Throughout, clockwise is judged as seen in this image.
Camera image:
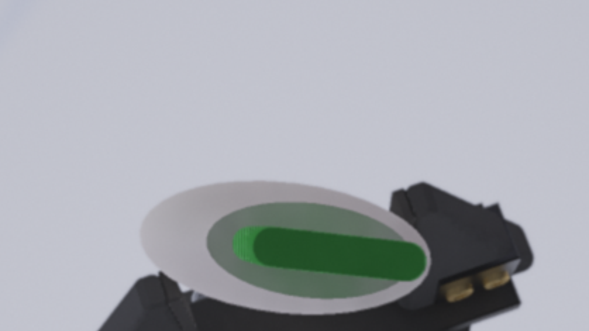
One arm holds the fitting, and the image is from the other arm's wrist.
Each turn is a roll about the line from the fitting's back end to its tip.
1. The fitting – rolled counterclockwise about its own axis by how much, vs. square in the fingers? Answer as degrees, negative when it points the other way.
-25
